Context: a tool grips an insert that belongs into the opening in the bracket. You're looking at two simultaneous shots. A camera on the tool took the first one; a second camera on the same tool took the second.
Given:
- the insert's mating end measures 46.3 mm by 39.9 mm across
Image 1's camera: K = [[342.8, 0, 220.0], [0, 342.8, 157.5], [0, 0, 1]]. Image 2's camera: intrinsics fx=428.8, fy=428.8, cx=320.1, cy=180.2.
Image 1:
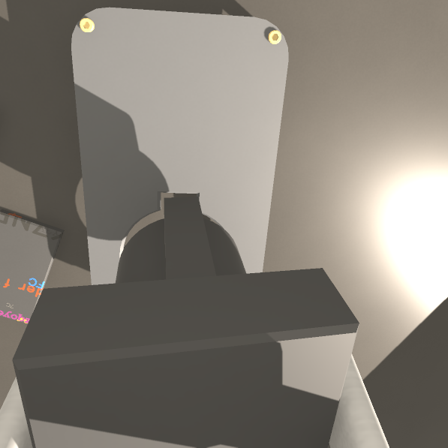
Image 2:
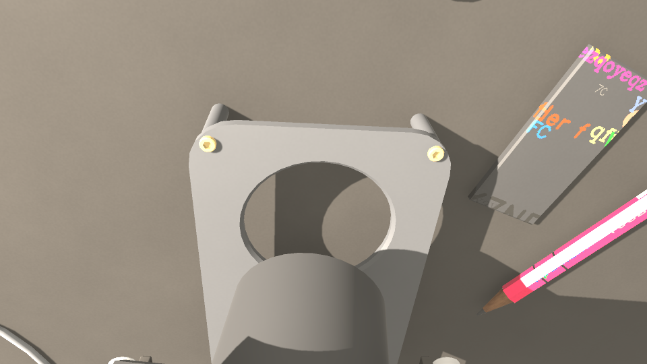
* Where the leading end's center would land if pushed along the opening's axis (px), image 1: (183, 233)
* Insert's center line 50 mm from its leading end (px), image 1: (195, 434)
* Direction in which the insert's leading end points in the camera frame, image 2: [0.08, -0.53, 0.84]
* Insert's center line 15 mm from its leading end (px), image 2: (302, 360)
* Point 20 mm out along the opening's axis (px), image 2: (320, 279)
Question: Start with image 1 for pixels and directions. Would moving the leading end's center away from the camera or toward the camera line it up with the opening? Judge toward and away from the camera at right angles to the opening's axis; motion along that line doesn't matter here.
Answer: Away
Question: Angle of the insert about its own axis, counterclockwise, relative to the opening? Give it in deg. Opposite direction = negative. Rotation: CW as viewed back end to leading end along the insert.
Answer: +1
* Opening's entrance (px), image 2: (318, 228)
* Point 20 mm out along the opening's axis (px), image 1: (173, 293)
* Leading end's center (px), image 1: (180, 268)
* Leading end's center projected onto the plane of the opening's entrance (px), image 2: (308, 255)
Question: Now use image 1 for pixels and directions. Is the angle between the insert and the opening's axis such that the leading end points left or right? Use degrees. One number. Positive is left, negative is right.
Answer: +7
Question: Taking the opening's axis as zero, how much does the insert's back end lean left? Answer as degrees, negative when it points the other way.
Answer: -7
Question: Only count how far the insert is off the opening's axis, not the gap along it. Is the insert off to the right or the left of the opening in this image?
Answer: The right
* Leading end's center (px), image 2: (309, 310)
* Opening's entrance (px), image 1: (177, 257)
